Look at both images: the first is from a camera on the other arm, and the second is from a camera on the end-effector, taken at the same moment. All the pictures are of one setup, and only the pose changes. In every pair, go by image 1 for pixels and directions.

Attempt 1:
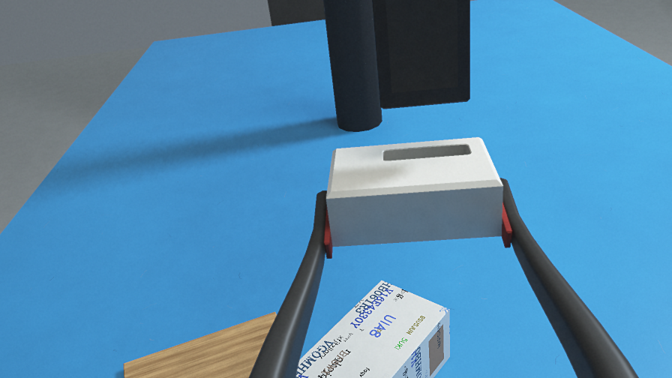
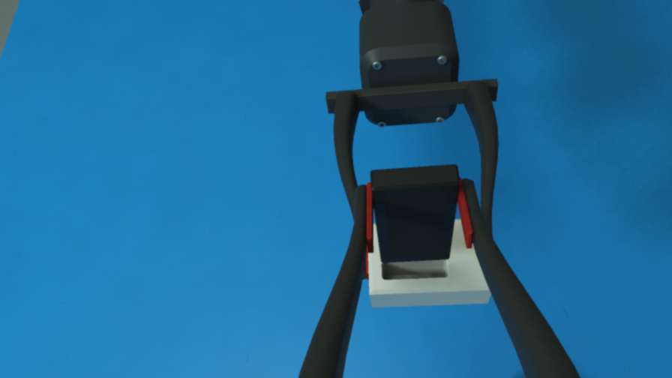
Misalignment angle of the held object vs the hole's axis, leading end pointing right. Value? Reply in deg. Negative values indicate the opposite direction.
0.0

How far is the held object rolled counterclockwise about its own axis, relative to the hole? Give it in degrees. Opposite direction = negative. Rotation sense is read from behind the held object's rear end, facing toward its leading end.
+0.4

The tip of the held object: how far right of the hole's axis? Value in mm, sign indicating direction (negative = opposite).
+0.1

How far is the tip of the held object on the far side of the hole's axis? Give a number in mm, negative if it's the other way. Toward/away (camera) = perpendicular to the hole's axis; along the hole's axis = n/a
+0.1

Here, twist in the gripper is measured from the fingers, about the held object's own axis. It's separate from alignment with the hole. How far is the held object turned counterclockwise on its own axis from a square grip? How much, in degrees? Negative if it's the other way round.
+0.4

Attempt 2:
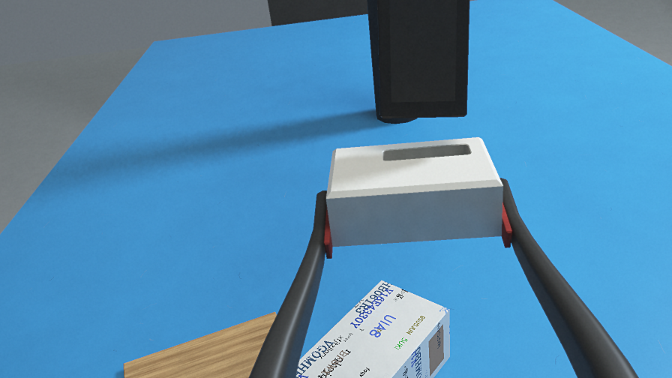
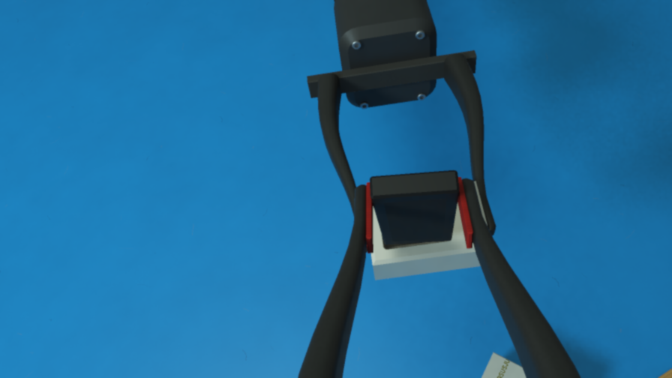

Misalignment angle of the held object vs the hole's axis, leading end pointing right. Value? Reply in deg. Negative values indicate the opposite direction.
-2.2

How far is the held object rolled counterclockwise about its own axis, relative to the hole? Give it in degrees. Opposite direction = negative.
-5.5

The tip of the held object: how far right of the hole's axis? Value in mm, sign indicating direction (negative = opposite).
-0.4

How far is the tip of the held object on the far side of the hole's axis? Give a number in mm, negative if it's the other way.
+4.0

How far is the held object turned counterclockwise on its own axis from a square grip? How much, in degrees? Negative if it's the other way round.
+0.2

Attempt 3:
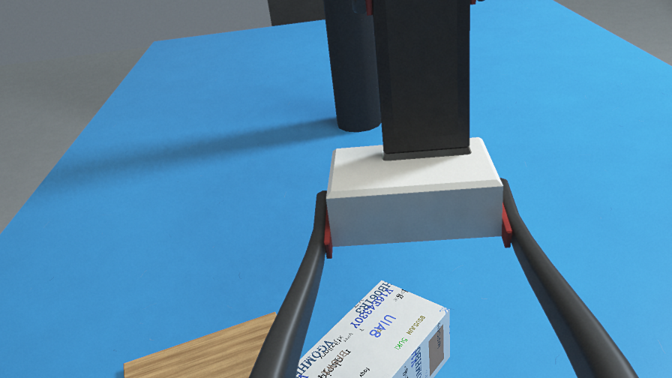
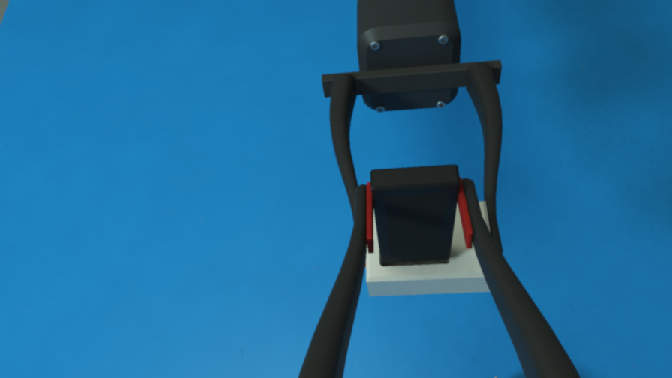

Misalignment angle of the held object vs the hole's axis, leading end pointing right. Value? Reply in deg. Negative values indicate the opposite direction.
0.0

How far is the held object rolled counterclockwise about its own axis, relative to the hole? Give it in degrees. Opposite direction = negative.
0.0

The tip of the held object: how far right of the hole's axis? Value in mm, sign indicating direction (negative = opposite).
0.0

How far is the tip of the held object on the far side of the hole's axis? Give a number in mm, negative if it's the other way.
0.0

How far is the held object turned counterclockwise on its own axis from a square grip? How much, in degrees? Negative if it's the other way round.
0.0

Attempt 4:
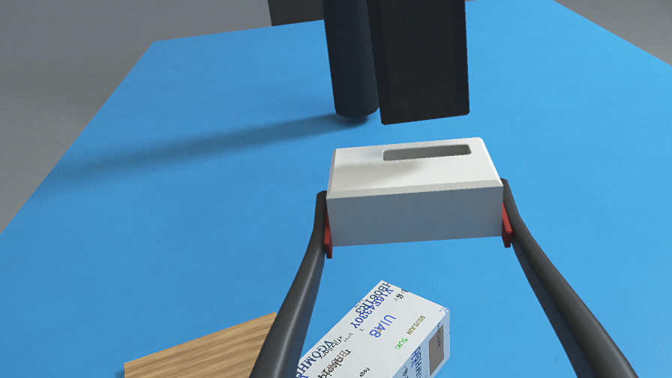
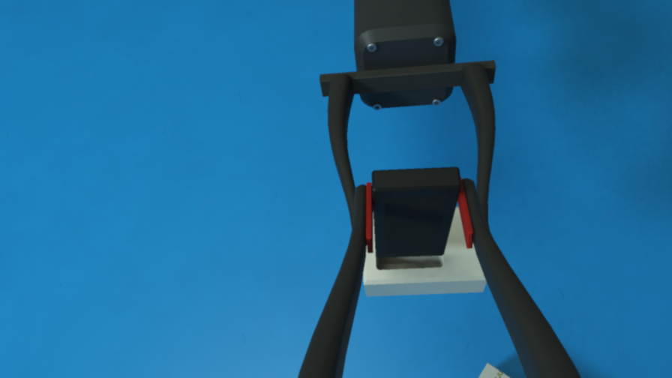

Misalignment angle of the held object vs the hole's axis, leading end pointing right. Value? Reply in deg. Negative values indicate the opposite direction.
+2.3

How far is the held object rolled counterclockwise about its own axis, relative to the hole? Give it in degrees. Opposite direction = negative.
0.0

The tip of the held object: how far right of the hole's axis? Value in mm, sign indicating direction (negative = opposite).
0.0

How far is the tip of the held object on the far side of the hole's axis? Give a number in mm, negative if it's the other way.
0.0

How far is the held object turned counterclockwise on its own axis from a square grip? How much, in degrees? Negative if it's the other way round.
0.0
